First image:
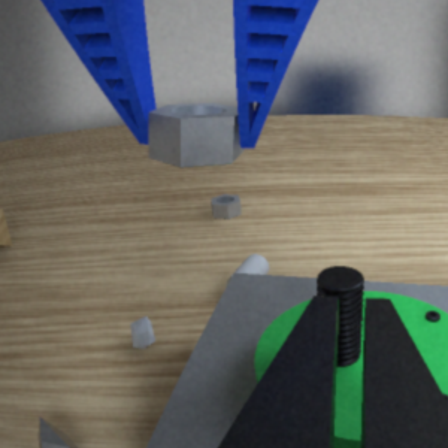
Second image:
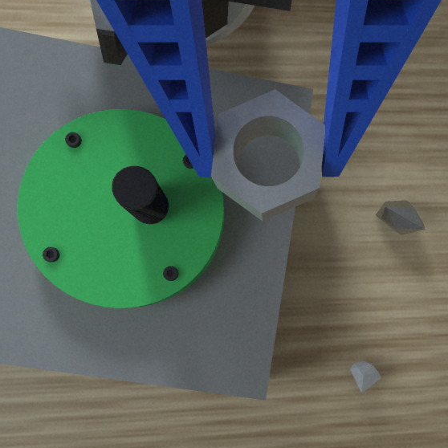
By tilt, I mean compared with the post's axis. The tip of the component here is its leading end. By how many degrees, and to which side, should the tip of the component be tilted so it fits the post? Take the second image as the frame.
5° to the left
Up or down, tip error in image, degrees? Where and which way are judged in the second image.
Up 2°
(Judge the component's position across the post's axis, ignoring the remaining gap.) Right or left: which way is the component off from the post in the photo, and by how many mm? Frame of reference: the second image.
Right, 43 mm
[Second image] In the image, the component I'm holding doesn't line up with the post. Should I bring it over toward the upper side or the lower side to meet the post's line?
upper
